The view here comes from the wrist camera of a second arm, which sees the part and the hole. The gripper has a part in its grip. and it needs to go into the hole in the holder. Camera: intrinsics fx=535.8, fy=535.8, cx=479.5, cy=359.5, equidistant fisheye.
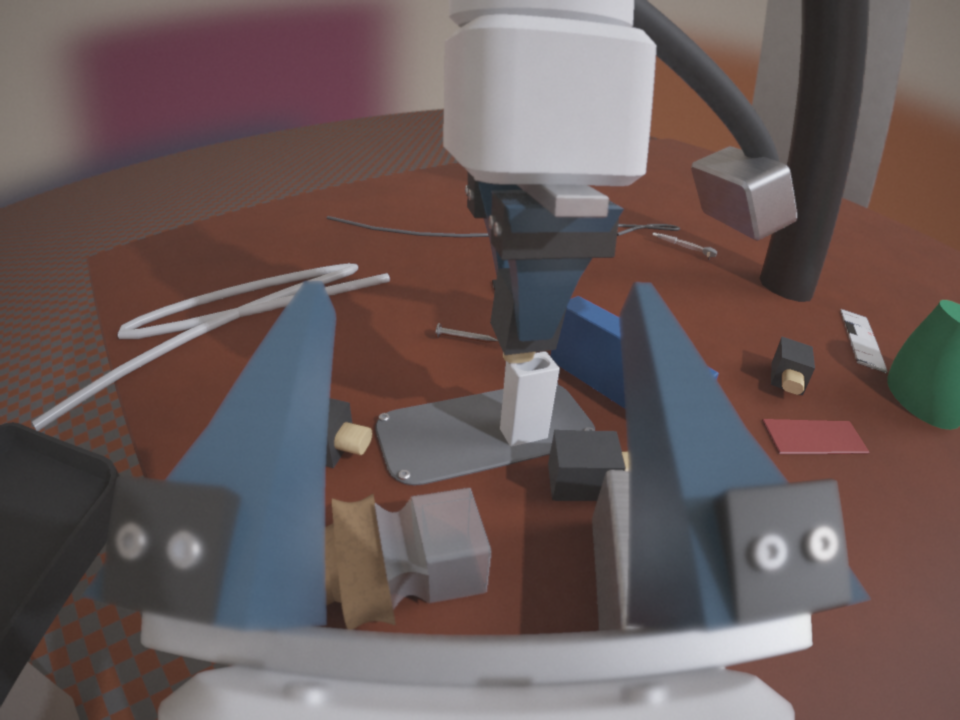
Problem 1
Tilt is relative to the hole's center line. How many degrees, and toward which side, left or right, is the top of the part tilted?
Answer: 4.1 degrees, right
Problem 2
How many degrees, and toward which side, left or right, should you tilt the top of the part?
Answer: 4.1 degrees, left
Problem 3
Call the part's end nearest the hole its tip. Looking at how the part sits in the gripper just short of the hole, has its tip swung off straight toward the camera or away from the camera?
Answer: Its tip has swung 8.6° away from the camera.
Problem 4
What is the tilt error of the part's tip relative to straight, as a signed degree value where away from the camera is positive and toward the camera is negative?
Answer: +8.6°
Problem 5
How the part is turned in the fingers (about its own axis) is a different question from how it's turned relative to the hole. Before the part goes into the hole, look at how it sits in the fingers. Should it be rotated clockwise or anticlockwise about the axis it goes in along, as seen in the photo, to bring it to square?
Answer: It should be rotated clockwise.
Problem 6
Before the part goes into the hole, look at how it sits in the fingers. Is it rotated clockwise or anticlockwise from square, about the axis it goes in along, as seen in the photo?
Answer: It's rotated anticlockwise from square.
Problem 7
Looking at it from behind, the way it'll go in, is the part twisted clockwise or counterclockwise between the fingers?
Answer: counterclockwise
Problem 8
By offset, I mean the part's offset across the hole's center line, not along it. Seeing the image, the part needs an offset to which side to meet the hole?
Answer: The right
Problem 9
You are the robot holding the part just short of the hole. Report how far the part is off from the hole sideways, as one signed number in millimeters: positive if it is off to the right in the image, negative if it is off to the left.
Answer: -6.1 mm
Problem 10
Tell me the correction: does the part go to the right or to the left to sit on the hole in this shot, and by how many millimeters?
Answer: To the right, 6.1 millimeters
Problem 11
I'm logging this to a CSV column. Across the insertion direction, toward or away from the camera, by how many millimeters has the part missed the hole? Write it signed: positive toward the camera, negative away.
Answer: -2.5
